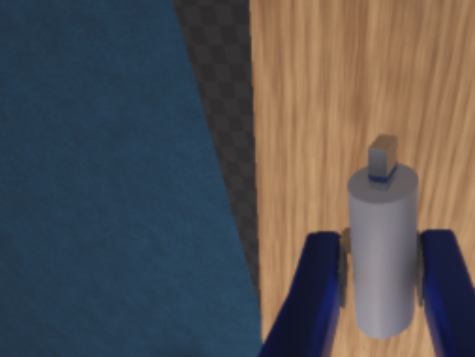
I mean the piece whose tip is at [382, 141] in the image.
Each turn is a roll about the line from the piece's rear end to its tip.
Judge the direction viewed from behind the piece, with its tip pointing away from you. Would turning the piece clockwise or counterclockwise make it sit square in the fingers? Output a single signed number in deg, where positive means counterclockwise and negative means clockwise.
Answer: -19

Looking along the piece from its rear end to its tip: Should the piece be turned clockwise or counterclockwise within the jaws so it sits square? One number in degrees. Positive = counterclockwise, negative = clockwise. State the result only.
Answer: -19

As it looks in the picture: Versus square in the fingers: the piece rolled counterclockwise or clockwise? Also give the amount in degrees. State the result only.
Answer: 19° clockwise

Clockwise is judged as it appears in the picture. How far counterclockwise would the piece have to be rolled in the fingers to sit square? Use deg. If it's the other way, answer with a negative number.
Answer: 19
